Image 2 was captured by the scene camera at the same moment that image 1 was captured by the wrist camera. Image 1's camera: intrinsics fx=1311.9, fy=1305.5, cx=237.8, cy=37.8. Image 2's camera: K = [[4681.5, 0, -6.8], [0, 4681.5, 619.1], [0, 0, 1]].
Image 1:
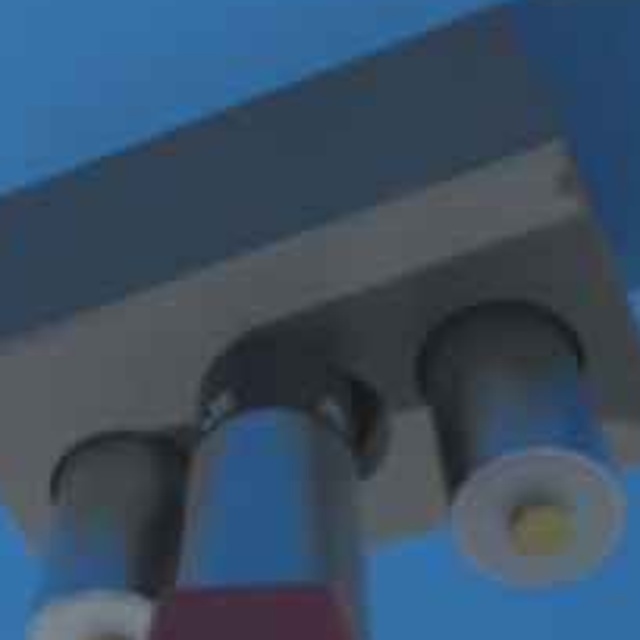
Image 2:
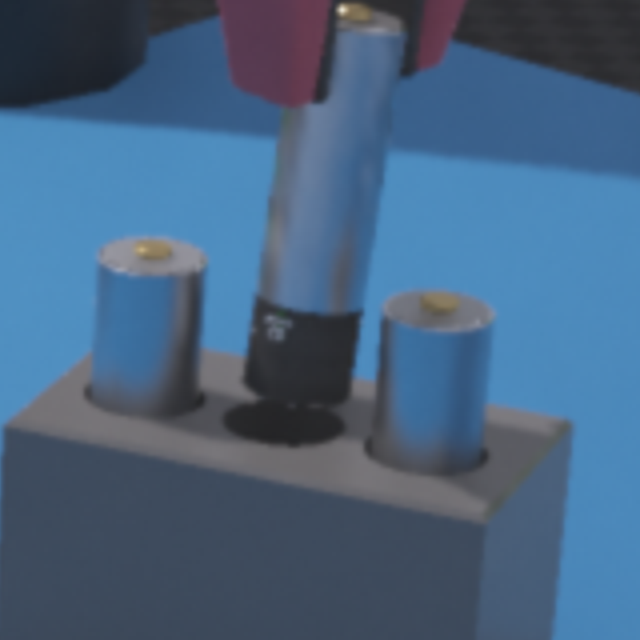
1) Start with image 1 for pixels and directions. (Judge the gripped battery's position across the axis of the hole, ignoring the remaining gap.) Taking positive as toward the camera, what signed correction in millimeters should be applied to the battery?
-5.7 mm

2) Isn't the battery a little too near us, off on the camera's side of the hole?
Yes

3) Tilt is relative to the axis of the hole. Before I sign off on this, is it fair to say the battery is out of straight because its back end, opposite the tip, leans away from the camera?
No

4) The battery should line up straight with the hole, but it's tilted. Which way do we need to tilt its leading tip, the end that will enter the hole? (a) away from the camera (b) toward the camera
b

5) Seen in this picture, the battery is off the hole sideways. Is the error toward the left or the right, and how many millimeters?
Toward the left, 3.3 mm

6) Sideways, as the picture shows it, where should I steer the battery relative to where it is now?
Further right
